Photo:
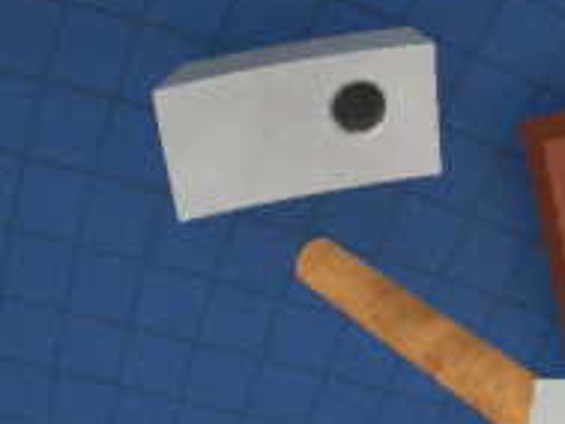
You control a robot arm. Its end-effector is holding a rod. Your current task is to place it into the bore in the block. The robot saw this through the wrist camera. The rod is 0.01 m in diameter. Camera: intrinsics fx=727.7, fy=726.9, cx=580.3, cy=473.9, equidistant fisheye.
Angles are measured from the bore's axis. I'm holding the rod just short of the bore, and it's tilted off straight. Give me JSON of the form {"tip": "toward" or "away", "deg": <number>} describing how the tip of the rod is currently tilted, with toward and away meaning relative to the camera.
{"tip": "toward", "deg": 11}

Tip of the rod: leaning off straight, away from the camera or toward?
Toward

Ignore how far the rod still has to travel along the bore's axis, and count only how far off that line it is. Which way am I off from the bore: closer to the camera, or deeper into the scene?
Deeper into the scene.

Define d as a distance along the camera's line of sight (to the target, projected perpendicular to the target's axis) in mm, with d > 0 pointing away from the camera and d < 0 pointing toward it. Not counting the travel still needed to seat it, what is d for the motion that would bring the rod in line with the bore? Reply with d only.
-25

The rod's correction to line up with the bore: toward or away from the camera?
Toward

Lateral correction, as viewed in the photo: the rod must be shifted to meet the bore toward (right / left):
Right

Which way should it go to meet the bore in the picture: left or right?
Right

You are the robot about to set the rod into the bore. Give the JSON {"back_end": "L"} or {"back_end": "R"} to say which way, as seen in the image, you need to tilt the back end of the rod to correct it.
{"back_end": "L"}
